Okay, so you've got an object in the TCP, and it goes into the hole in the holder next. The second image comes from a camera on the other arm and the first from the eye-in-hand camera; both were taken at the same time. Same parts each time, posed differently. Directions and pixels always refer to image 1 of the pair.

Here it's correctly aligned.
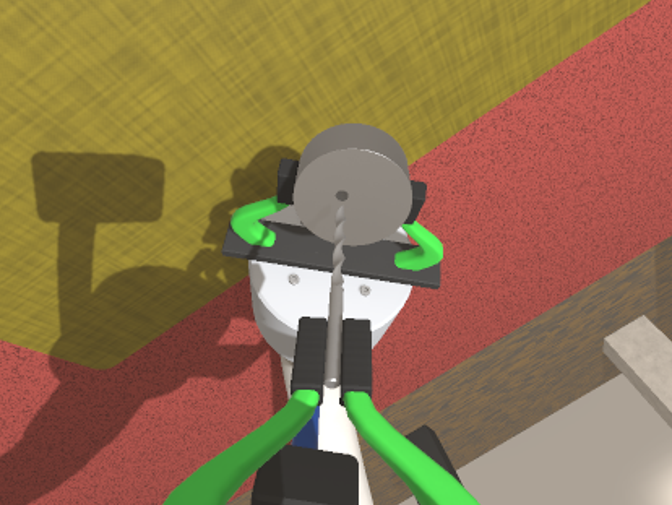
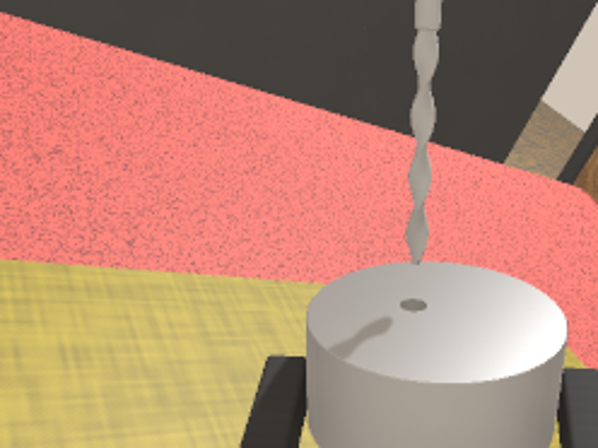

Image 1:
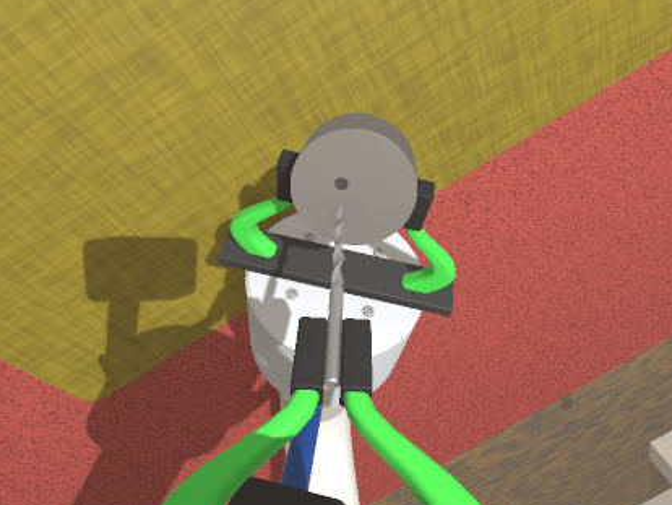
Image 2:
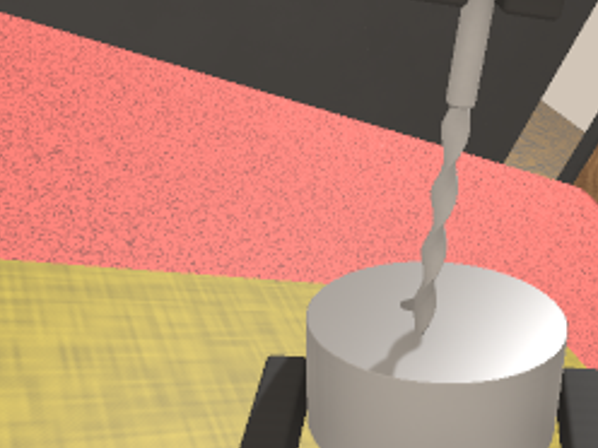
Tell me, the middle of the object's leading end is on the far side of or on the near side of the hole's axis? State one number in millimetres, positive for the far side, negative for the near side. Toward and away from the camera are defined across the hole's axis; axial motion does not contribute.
8.9
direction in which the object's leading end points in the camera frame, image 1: [0.03, -0.62, 0.78]
